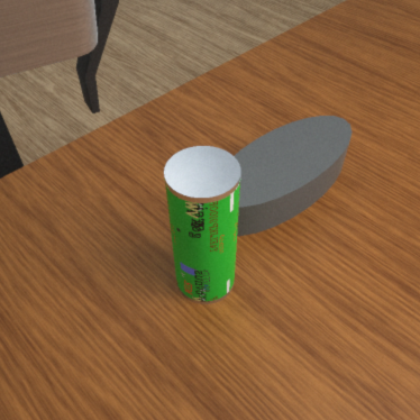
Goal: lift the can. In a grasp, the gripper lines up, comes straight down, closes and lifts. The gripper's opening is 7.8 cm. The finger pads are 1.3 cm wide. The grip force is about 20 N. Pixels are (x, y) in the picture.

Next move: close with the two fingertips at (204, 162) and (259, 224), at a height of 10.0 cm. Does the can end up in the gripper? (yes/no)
no
